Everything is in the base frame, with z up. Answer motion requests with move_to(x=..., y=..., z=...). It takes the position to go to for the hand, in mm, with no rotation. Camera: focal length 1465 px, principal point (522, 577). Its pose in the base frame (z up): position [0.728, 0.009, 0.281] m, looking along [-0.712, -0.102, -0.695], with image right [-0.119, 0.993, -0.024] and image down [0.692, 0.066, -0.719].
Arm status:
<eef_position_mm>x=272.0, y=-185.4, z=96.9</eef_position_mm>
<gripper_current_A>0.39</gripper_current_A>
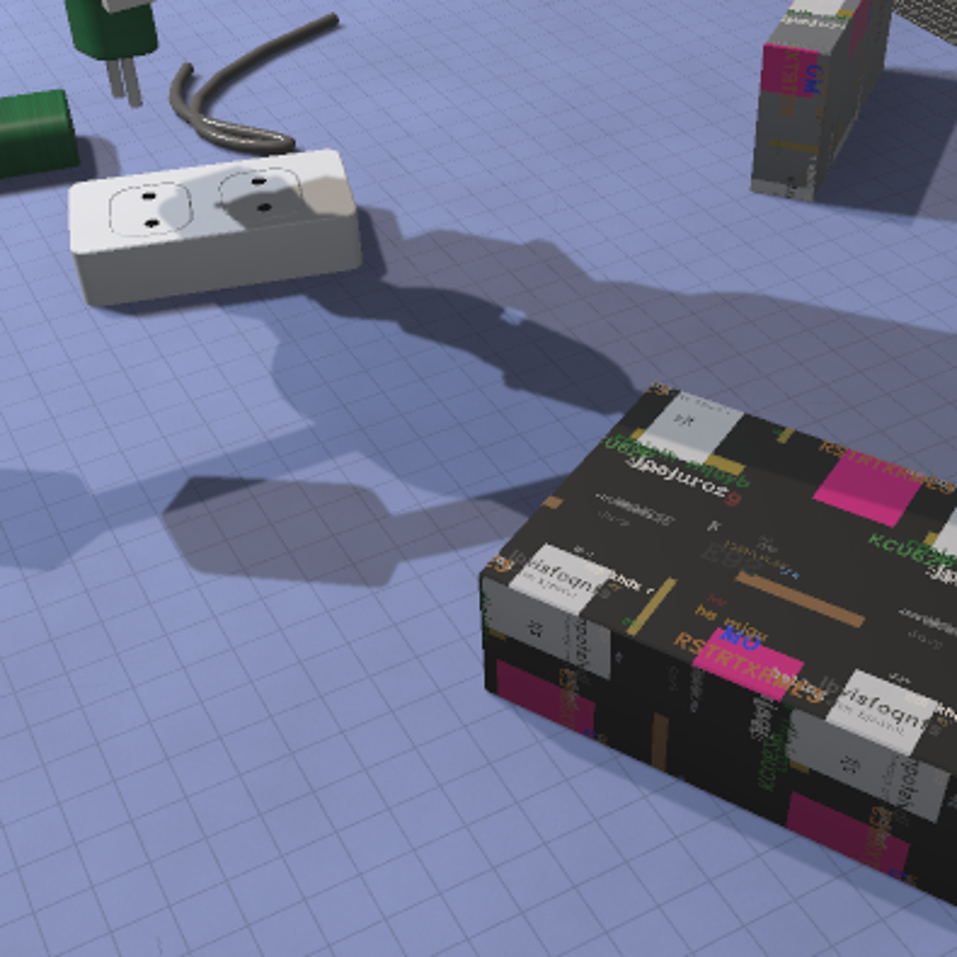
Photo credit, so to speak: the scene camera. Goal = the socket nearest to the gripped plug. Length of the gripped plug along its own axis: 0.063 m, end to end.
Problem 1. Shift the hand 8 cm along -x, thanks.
move_to(x=192.0, y=-185.4, z=96.9)
